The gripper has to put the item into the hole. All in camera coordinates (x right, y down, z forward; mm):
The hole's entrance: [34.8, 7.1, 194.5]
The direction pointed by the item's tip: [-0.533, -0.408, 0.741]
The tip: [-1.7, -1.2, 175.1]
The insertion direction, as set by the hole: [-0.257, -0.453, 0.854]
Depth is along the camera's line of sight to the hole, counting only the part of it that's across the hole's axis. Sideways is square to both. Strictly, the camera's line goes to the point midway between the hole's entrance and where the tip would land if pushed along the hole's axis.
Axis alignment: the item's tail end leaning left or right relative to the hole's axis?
Right

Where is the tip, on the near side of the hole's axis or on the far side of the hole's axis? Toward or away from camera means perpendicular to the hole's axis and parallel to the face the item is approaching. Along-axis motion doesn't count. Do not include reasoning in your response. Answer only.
Near side

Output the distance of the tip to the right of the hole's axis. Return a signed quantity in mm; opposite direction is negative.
-24

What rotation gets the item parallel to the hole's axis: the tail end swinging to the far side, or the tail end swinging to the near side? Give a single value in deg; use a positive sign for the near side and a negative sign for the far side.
10
